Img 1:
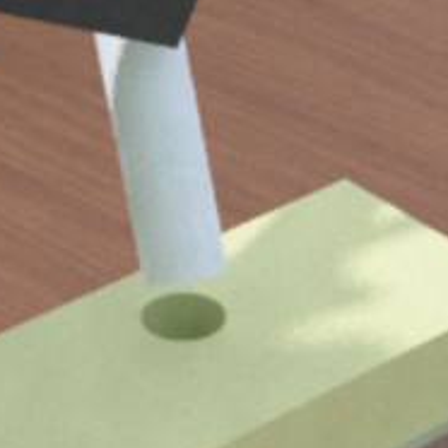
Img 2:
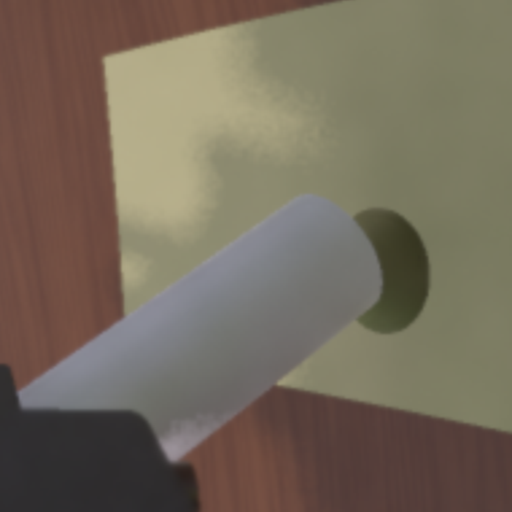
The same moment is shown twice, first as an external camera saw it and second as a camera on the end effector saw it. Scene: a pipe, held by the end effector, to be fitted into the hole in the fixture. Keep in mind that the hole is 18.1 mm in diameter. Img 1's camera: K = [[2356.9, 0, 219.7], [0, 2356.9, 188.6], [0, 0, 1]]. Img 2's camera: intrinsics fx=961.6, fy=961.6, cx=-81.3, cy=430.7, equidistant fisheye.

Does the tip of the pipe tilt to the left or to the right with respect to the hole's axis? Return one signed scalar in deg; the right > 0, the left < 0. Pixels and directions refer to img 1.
10
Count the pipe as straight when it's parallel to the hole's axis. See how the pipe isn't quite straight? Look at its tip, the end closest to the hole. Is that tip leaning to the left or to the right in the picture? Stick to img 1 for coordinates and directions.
Right
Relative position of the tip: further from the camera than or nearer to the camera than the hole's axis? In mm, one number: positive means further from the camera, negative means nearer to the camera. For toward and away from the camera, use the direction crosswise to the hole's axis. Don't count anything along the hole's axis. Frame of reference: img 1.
-4
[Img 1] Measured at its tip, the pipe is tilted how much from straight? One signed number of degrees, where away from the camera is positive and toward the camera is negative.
-25°
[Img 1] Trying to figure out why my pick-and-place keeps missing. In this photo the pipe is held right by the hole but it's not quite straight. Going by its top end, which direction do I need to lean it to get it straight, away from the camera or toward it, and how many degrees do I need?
Toward the camera, 25°
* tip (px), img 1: [185, 276]
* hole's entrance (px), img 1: [183, 316]
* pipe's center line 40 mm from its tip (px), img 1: [148, 85]
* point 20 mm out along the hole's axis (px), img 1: [182, 235]
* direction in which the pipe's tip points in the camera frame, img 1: [0.19, 0.98, 0.10]
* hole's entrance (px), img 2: [380, 270]
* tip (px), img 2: [332, 253]
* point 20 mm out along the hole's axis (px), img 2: [285, 282]
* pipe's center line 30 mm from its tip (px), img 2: [166, 377]
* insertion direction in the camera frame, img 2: [0.91, -0.18, 0.38]
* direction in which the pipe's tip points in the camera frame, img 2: [0.82, -0.56, 0.13]
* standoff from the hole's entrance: 13 mm
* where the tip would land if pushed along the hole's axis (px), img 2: [390, 247]
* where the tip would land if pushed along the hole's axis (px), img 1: [186, 327]
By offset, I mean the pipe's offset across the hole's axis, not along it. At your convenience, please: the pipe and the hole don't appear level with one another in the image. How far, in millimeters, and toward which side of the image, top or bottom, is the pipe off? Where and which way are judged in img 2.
Toward the top, 3 mm
